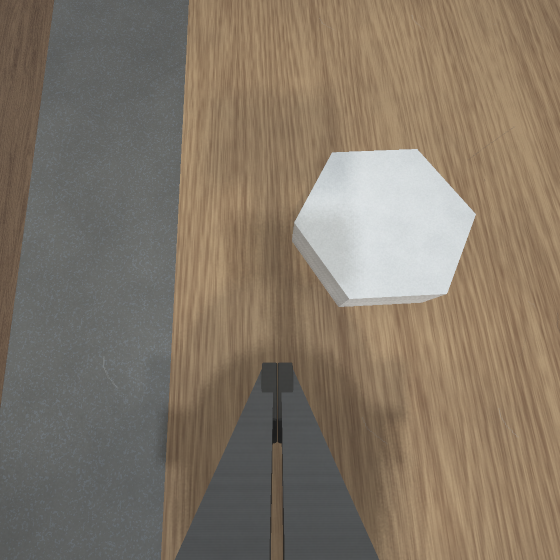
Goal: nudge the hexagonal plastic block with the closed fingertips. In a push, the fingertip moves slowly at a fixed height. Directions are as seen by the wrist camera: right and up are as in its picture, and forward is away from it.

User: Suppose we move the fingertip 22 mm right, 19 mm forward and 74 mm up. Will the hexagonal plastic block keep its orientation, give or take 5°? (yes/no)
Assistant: no
